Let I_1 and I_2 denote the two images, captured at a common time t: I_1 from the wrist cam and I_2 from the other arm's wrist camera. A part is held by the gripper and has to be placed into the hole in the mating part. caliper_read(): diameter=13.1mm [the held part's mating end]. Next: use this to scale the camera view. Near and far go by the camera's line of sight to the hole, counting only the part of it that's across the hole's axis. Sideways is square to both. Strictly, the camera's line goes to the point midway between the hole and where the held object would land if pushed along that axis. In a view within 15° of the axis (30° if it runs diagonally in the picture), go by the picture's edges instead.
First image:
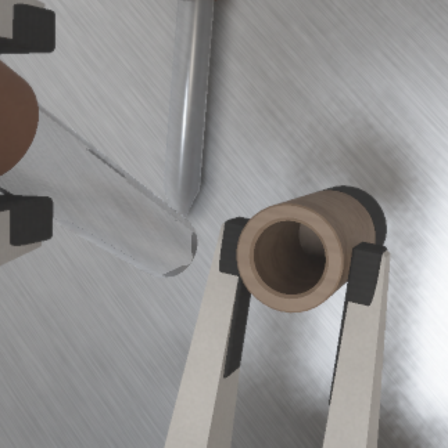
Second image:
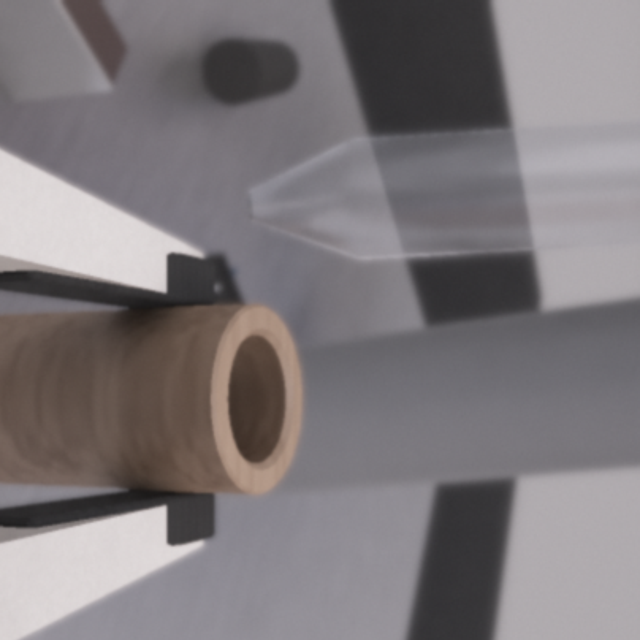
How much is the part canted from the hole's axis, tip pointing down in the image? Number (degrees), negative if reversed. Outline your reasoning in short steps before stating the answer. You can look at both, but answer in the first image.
Tip at [185, 257]
50 mm back along its center line: [83, 190]
If it were straight, that would be at [72, 300]
The difference has a component of 95.8 px up in the image
At about 6.36 px/mm, that's 95.8 / 6.36 = 15.1 mm
Its rear end leans asin(15.1 / 50) = 18° that way, so its tip points down in the image
Answer: 18
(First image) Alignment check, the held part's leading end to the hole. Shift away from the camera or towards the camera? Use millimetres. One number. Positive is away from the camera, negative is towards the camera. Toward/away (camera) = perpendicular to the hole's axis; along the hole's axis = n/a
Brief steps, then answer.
The first image: tip at [185, 257], hole at [288, 258]
The second image: tip at [250, 206], hole at [262, 399]
Let g be the gap along the axis, d the offset away from the first image's camera, and s the offset downward in the first image
s ≈ -8.6 mm
In the first image it looks 18.6 mm out along the axis: 0.28 g + 0.96 d + 0.08 s = 18.6
In the second image it looks -1.4 mm out along the axis: 0.89 g - 0.27 d - 0.38 s = -1.4
Solving: g = 0.8 mm, d = 19.9 mm
Answer: -19.9
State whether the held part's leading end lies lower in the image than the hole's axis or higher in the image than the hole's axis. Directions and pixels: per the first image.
higher
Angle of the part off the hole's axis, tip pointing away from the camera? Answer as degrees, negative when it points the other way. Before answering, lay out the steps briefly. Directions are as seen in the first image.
Tip at [185, 257]
50 mm back along its center line: [83, 190]
If it were straight, that would be at [72, 300]
The difference has a component of 43.7 px towards the camera
At about 5.7 px/mm, that's 43.7 / 5.7 = 7.7 mm
Its rear end leans asin(7.7 / 50) = 9° that way, so its tip points away from the camera
Answer: 9
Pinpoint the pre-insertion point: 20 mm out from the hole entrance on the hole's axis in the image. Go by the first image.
[261, 273]
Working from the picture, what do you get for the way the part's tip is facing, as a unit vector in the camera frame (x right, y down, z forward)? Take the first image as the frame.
[0.33, 0.37, 0.87]
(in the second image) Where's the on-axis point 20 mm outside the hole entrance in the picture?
[429, 399]
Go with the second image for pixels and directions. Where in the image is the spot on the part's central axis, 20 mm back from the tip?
[432, 195]
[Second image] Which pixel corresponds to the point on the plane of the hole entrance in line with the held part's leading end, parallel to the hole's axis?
[244, 206]
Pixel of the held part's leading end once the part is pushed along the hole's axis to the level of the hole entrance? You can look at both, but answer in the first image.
[186, 257]
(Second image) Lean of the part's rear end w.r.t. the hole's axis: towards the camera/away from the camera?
away
